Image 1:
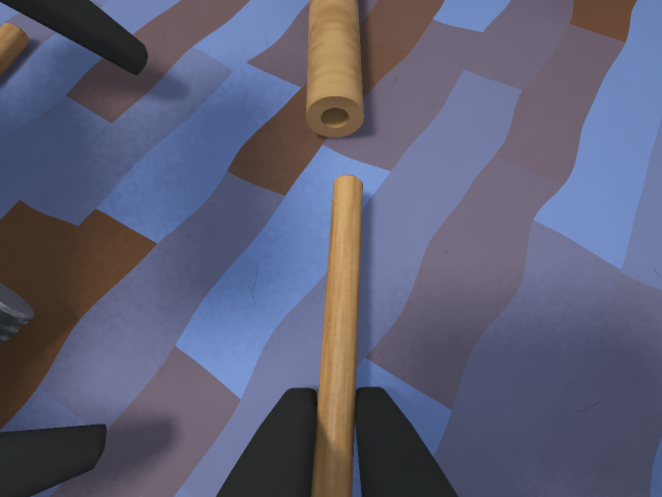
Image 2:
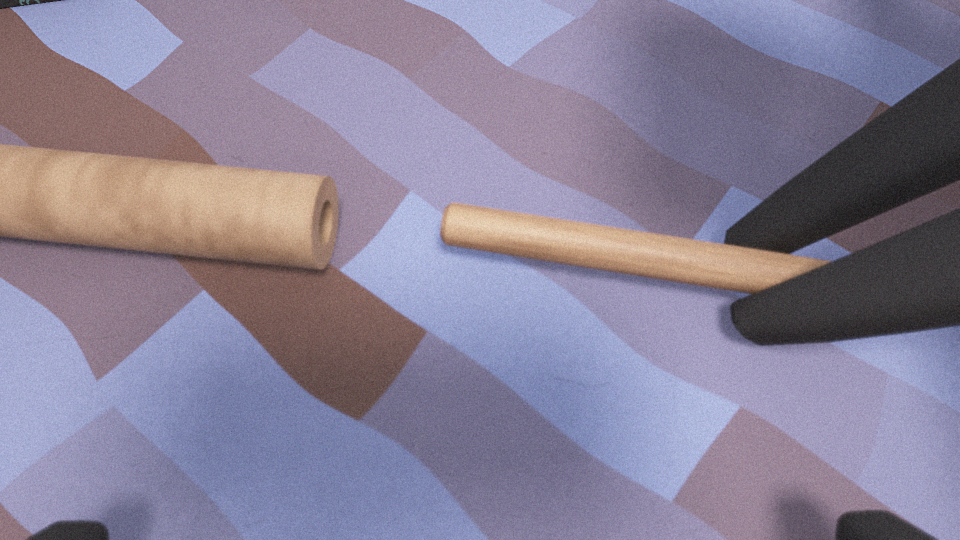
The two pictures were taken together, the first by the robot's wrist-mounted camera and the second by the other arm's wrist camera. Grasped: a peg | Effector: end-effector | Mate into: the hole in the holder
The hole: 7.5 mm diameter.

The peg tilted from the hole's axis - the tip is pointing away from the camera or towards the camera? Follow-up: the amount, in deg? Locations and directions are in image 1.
0°
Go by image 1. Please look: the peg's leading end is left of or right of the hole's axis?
Right
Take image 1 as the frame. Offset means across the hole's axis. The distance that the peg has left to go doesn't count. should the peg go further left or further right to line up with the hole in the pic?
further left
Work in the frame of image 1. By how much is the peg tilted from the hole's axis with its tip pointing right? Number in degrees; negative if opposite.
4
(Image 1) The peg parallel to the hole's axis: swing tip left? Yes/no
Yes
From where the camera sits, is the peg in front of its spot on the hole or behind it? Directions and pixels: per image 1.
behind
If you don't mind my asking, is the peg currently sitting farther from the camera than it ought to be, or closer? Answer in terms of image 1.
farther
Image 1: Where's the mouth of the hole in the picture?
(335, 118)
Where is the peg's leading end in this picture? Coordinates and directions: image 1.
(348, 180)
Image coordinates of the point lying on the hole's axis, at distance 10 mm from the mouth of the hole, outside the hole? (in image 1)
(335, 148)
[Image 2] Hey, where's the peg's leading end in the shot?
(443, 222)
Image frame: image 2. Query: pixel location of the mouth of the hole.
(325, 222)
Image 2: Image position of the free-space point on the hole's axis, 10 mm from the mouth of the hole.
(385, 228)
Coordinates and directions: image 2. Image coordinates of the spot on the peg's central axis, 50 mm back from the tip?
(747, 270)
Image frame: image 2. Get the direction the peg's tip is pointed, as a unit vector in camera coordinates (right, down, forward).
[-0.98, -0.16, 0.08]
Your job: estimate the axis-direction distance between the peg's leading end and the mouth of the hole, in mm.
19.0 mm
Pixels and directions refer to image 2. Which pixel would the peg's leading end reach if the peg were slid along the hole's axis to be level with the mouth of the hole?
(331, 211)
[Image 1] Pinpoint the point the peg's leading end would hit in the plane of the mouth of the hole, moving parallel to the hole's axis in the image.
(346, 120)
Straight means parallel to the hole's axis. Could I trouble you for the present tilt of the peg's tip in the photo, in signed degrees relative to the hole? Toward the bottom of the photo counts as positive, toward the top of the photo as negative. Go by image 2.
-3°
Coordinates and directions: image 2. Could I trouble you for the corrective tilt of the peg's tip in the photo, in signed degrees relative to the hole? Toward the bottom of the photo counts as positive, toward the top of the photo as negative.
+3°
